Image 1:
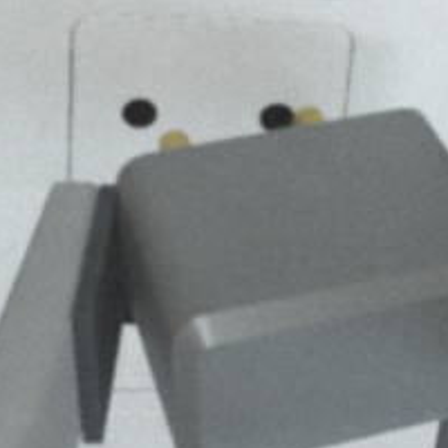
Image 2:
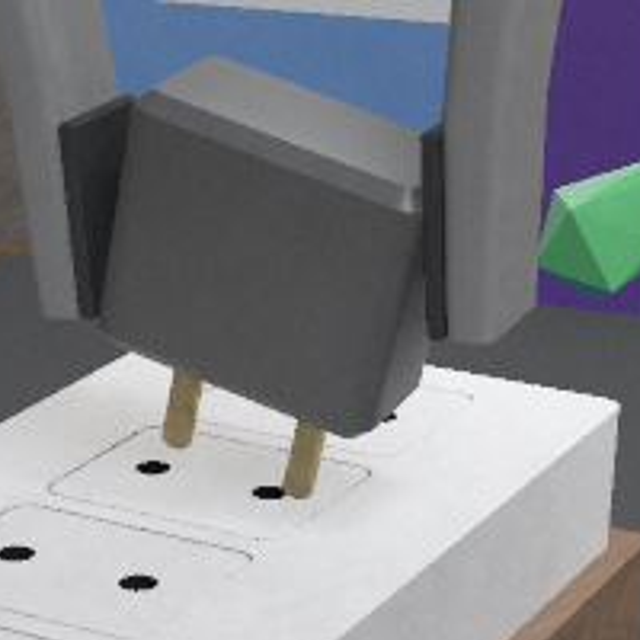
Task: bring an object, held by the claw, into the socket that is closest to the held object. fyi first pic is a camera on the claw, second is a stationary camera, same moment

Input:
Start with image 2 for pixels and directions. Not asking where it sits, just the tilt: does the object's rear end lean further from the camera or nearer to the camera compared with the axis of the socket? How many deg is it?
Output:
Nearer, 7 deg
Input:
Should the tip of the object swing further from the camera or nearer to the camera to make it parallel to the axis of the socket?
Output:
Nearer
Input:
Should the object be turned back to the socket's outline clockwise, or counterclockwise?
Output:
clockwise
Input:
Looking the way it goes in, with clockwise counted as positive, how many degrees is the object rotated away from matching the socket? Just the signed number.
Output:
-5
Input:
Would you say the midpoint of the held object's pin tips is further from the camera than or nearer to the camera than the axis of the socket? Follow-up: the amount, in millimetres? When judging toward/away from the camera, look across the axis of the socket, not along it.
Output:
Nearer, 2 mm
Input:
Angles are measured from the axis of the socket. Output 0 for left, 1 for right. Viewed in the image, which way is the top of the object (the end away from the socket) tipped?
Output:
1
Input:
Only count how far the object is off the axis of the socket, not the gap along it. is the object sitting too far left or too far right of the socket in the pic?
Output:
too far right
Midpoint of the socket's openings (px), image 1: x=208, y=115
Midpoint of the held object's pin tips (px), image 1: x=240, y=129
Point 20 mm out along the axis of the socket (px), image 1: x=211, y=200
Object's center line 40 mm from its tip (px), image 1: x=332, y=318
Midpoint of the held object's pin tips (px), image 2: x=236, y=467
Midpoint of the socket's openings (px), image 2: x=210, y=480
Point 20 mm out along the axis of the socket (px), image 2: x=208, y=341
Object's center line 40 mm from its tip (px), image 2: x=294, y=194
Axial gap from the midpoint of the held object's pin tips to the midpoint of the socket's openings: 3 mm
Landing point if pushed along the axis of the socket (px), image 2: x=236, y=486
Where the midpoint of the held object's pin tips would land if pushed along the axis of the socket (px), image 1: x=239, y=118
